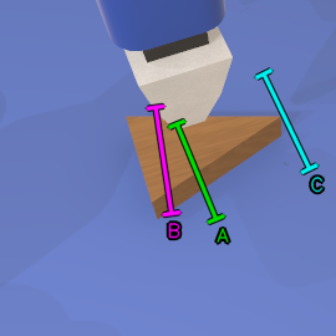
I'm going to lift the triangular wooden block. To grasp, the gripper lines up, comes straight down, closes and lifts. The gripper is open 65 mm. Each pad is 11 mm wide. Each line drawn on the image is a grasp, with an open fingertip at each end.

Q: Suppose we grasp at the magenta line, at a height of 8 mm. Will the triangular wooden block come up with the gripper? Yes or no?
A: Yes
